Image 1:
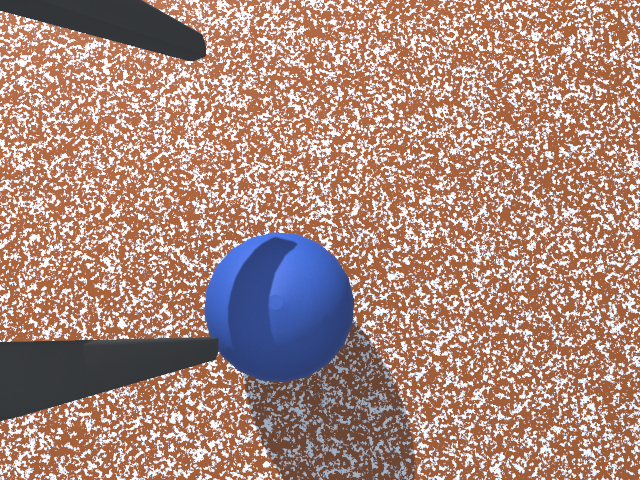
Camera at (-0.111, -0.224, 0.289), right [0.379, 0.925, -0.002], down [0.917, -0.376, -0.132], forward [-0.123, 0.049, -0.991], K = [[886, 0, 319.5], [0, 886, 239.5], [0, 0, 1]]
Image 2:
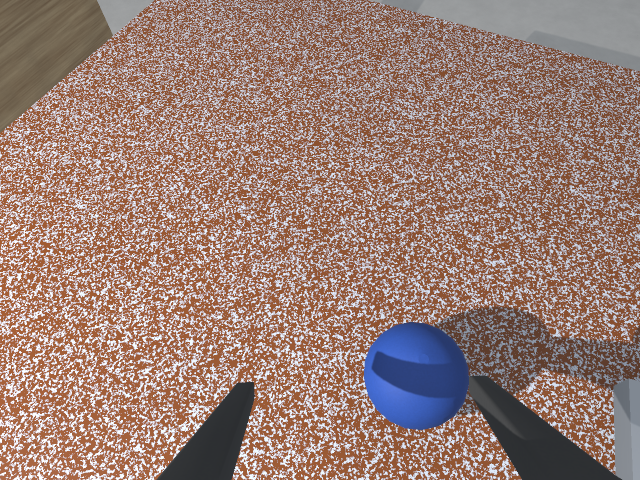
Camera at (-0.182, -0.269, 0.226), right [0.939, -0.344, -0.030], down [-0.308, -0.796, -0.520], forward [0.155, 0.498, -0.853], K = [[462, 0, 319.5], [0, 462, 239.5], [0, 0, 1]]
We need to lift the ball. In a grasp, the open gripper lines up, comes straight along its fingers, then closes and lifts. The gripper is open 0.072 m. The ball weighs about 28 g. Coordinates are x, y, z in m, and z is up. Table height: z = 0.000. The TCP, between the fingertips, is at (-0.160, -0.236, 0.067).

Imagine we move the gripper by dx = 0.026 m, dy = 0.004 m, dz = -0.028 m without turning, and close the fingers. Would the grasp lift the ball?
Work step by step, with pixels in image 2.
Open fingertips: (325, 372) and (505, 367)
Their height above the table: 0.040 m
Way in: clear.
The fingers overlap it by 0.006 m from their tips.
They meet a corner or a slope.
That's too steep for friction to hold.
Answer: No.

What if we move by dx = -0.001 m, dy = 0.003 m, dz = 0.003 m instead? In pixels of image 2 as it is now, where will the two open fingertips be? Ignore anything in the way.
(248, 379) and (464, 373)

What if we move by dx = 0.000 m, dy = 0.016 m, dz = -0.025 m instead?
(252, 366) and (433, 360)
